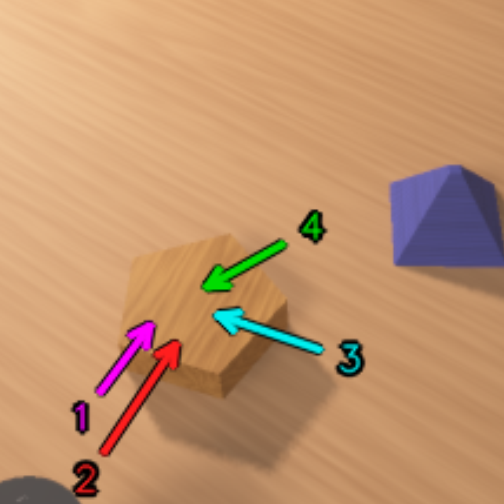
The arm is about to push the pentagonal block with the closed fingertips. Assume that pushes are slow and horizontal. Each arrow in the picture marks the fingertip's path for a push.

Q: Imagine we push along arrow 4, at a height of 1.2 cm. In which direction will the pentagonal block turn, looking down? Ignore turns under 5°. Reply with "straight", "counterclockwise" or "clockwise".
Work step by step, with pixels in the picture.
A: The push goes from (282, 244) to (207, 286).
In the picture, it goes mostly left.
The center of mass is at (200, 312).
The push's line passes above the center of mass.
Pushing left, above the center of mass, turns it counterclockwise.
Answer: counterclockwise
